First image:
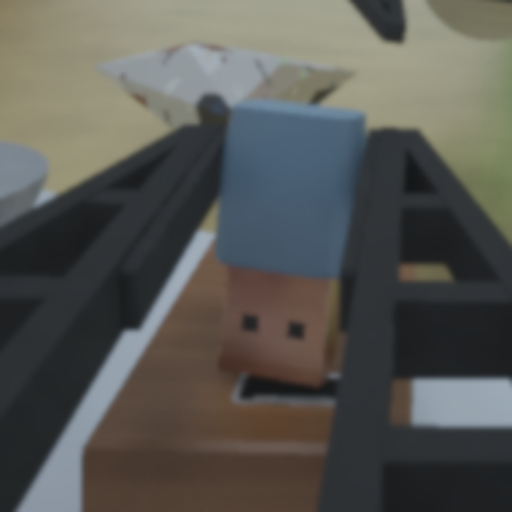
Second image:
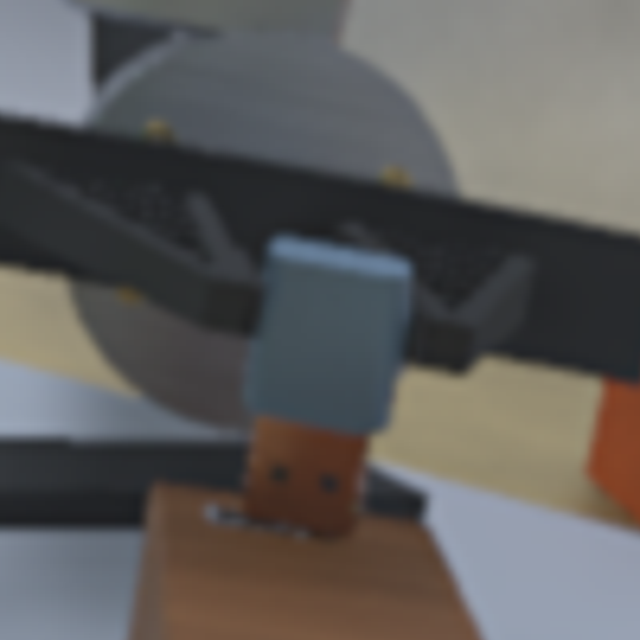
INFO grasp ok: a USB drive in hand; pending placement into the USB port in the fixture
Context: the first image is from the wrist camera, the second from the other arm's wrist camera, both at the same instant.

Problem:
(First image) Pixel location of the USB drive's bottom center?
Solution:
(276, 371)

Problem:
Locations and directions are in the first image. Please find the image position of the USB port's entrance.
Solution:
(299, 389)

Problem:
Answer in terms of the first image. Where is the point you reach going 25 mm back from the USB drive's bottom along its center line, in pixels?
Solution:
(296, 145)

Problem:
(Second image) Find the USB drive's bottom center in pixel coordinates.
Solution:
(299, 522)

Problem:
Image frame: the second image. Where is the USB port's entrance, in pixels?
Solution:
(270, 523)

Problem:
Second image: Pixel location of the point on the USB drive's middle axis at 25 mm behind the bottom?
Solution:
(334, 296)

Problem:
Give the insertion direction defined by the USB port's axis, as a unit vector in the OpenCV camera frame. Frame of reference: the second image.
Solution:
[-0.14, 0.95, 0.29]

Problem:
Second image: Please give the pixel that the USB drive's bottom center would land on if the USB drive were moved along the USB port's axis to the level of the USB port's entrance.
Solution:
(297, 531)

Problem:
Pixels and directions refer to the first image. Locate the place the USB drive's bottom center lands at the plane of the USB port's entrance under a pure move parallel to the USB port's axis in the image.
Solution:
(275, 380)

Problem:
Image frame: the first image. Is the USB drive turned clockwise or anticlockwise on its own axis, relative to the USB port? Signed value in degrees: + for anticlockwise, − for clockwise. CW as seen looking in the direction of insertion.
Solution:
-13

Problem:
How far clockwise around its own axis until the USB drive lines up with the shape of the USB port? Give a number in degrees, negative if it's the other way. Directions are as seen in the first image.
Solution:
-13

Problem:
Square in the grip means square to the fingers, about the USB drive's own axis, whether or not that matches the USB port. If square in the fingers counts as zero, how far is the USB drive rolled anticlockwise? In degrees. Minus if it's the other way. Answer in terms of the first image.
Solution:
-12

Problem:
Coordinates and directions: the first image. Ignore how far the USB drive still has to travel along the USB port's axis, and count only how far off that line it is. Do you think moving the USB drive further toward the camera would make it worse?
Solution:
No

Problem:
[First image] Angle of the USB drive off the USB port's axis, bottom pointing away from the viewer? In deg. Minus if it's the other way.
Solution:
-5

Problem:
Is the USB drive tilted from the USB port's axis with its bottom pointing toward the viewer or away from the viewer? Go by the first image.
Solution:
toward

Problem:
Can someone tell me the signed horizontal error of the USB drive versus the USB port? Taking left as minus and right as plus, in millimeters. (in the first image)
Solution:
-2.6 mm

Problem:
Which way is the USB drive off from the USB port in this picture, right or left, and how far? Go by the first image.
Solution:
Left, 2.6 mm

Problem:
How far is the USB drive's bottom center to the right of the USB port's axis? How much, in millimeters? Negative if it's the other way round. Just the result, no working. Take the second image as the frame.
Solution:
3.0

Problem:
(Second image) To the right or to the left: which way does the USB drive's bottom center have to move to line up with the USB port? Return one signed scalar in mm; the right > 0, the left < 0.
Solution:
-3.0
